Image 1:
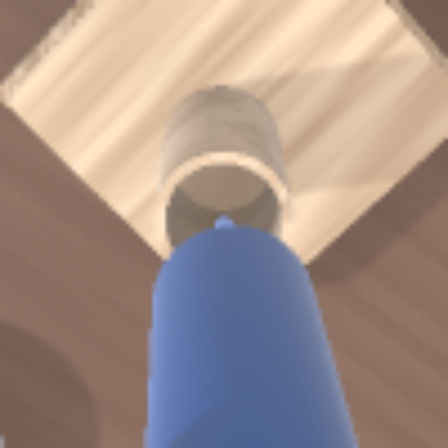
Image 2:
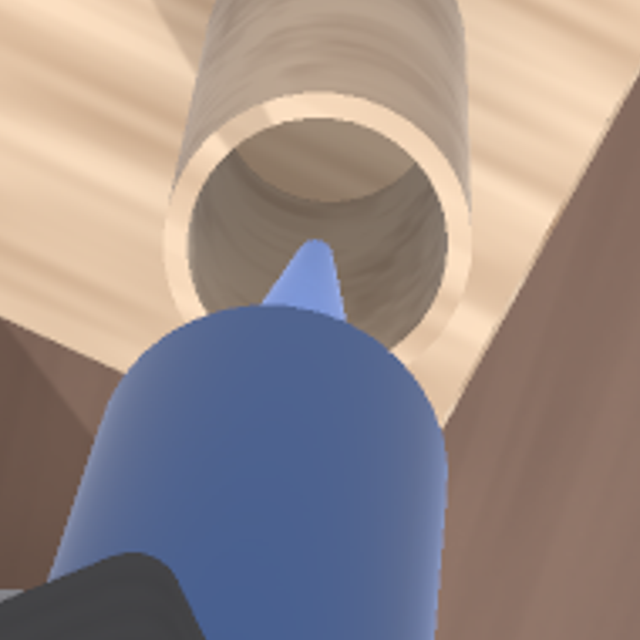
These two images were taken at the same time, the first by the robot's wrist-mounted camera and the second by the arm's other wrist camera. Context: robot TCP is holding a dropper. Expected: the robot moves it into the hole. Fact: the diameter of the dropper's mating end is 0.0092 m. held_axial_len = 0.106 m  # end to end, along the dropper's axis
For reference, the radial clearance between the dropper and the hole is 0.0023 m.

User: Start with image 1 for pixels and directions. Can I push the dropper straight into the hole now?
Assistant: Yes. It's lined up and straight, so guide it straight in.
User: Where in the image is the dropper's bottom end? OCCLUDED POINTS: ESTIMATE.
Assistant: (224, 224)
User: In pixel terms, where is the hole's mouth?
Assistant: (224, 222)
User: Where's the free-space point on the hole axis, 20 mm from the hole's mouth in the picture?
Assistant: (225, 280)
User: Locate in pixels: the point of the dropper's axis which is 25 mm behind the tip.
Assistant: (232, 294)
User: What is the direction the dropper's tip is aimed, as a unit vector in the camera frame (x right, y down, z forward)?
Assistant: [-0.06, -0.48, 0.88]
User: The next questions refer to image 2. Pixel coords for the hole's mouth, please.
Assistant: (316, 248)
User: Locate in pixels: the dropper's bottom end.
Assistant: (315, 257)
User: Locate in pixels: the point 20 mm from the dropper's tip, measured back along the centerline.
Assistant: (284, 403)
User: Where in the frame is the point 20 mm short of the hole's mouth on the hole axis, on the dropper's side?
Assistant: (303, 397)
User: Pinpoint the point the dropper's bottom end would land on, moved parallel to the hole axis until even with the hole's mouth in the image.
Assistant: (315, 248)
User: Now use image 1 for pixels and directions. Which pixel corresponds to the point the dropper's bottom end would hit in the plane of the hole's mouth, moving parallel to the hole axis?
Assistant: (224, 221)
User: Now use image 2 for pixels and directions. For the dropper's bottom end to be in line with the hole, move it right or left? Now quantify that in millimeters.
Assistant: 0.0 mm
